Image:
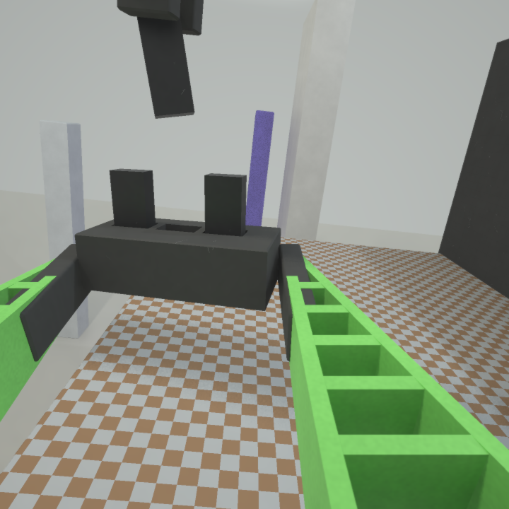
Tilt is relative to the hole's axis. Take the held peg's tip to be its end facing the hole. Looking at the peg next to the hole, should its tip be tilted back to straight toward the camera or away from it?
Its tip should be tilted back away from the camera.

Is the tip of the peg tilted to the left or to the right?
The tip is tilted to the right.

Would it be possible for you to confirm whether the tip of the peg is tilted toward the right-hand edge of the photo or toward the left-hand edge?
It is tilted toward the right-hand edge.

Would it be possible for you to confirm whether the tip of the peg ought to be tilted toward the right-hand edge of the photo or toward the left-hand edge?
It ought to be tilted toward the left-hand edge.
